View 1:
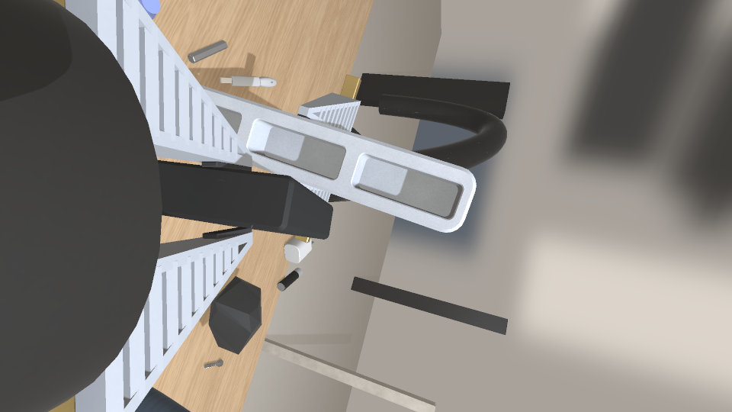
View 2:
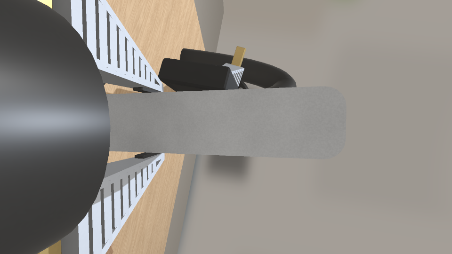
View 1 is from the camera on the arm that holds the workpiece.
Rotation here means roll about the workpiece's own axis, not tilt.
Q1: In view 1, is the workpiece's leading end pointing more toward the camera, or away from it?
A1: away
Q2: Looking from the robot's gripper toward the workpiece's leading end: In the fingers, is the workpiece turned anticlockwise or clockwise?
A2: clockwise
